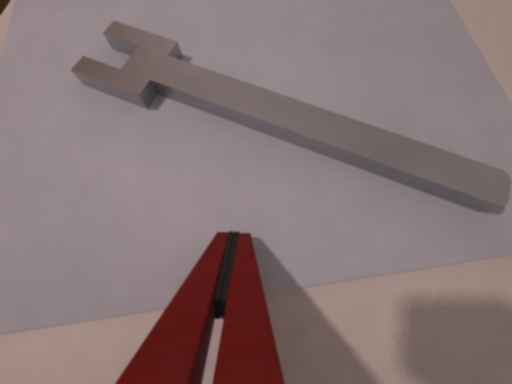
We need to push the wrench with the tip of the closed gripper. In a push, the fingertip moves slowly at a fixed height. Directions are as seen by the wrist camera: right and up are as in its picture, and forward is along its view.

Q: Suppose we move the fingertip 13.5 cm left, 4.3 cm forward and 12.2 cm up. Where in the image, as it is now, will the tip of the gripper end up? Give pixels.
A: (21, 27)

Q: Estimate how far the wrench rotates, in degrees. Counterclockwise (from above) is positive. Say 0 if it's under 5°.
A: 0
